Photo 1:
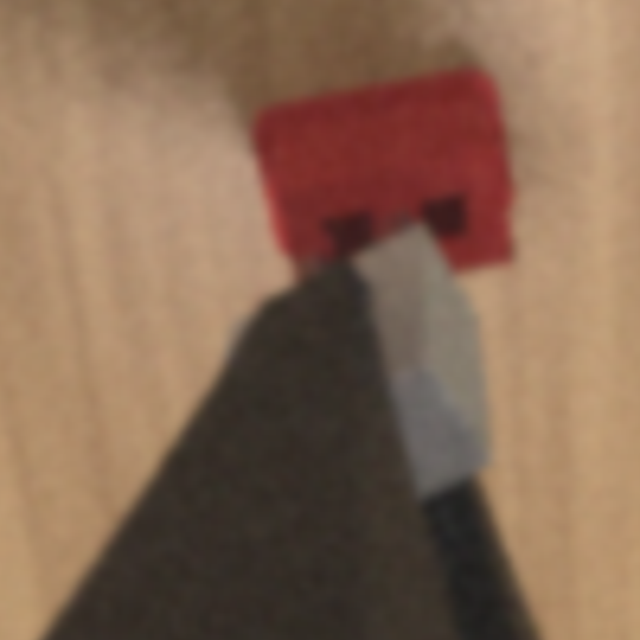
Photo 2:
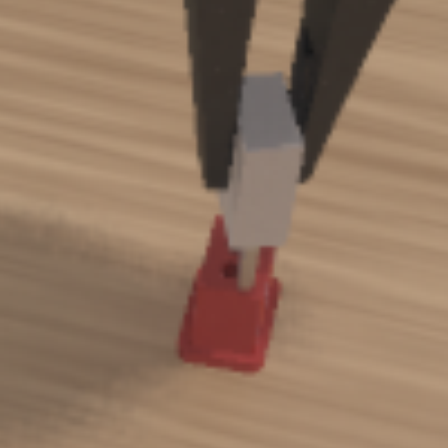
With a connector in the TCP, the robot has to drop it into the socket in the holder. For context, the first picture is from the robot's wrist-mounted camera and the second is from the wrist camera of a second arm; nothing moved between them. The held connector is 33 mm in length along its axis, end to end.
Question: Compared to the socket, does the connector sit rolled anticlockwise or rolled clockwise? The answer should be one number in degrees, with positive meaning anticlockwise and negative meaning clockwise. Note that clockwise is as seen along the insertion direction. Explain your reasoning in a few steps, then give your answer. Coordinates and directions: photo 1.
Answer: Across its leading end, its midline runs from x=305, y=273 to x=411, y=218
Matched to the socket, that would run from x=297, y=256 to x=418, y=236
So it's rolled about 20° anticlockwise
Answer: 20
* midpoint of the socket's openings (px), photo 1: x=398, y=228
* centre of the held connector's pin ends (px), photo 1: x=358, y=246
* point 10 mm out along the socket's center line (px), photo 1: x=409, y=281
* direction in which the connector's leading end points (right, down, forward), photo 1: [-0.06, -0.38, 0.92]
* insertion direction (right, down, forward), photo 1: [-0.14, -0.37, 0.92]
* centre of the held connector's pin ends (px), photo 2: x=240, y=265
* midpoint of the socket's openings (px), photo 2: x=239, y=253
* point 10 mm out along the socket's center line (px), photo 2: x=247, y=206
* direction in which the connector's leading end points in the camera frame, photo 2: [0.01, 0.55, 0.84]
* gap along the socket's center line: 0.6 mm
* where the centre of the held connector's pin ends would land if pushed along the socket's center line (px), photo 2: x=239, y=268
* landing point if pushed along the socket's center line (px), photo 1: x=357, y=243

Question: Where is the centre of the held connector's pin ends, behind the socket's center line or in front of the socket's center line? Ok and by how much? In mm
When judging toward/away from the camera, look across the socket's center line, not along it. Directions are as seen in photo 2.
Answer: in front, 3.7 mm

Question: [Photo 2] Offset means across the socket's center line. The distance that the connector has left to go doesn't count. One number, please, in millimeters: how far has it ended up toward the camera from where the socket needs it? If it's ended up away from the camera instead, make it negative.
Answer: +3.7 mm
